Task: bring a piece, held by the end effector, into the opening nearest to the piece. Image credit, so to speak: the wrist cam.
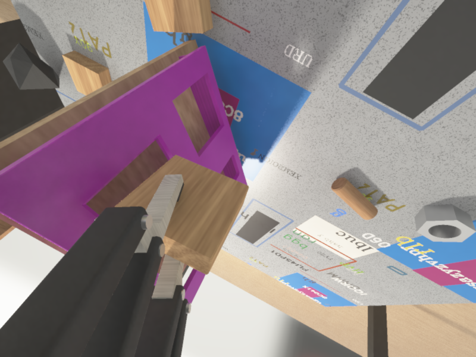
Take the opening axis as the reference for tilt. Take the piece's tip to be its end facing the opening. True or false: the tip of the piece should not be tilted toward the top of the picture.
True
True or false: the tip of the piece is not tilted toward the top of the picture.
False
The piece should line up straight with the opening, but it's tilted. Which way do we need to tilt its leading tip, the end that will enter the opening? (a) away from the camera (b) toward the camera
a
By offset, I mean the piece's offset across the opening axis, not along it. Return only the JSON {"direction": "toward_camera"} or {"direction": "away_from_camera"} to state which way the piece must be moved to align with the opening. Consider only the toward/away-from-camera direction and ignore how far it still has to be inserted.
{"direction": "away_from_camera"}
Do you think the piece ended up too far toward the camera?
Yes
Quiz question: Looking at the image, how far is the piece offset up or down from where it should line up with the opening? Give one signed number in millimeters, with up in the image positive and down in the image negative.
-3 mm
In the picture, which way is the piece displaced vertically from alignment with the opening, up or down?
Down
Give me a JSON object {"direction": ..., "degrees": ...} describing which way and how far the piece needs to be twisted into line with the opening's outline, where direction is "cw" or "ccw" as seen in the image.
{"direction": "ccw", "degrees": 10}
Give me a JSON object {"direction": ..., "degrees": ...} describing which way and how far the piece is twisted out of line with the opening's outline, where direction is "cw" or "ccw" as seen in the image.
{"direction": "cw", "degrees": 10}
